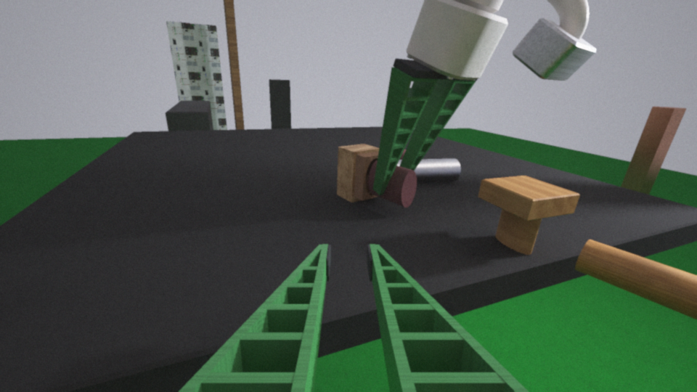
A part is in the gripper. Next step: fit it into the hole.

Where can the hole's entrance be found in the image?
[374, 177]
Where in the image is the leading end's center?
[376, 177]
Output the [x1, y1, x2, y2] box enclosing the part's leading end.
[368, 160, 383, 194]
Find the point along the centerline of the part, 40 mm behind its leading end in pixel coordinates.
[404, 187]
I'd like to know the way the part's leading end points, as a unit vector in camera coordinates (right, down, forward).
[-0.65, -0.30, 0.70]
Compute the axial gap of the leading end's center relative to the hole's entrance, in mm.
1.0 mm
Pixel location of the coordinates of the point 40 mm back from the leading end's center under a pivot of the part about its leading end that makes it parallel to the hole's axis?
[402, 188]
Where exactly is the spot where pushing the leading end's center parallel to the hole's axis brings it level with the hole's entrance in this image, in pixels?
[375, 177]
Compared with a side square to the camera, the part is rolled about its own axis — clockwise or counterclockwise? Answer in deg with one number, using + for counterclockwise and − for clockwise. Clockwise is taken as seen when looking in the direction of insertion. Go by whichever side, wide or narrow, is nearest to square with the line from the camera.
23
